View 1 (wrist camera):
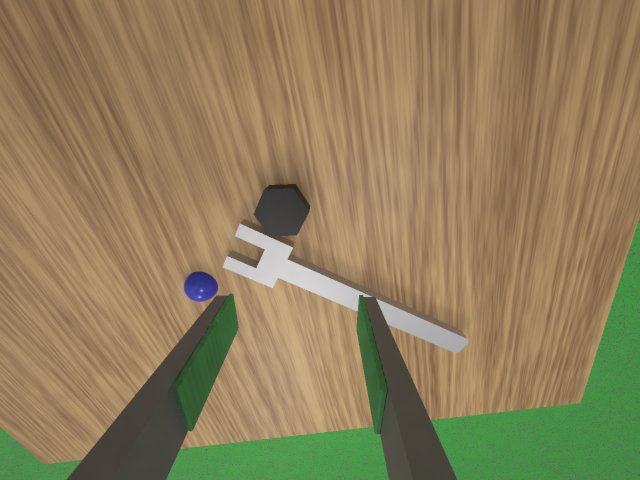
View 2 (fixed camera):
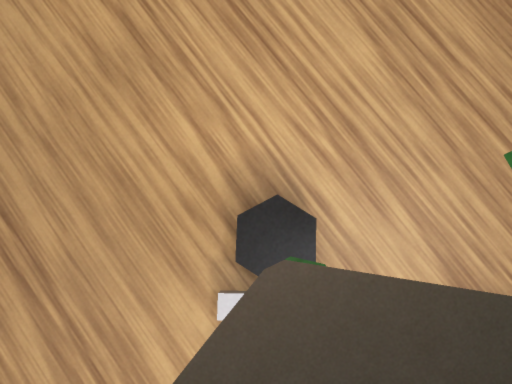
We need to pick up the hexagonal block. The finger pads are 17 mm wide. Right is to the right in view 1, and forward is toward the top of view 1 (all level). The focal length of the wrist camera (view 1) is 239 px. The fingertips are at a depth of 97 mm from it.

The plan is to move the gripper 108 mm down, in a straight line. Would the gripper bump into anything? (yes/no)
yes

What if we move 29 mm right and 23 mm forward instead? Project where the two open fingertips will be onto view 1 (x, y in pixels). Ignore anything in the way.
(307, 260) and (441, 261)

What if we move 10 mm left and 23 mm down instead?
(232, 279) and (331, 280)
